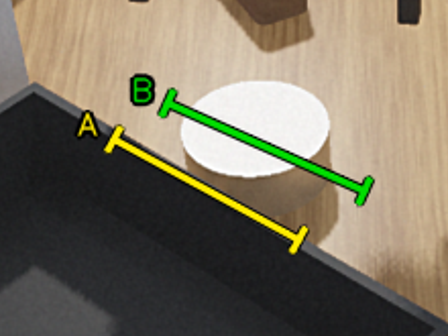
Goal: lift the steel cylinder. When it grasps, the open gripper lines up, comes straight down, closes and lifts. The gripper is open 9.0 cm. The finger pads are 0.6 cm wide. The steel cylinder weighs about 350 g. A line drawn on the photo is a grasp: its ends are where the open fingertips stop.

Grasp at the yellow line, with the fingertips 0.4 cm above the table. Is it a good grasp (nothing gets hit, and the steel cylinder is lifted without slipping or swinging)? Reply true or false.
false
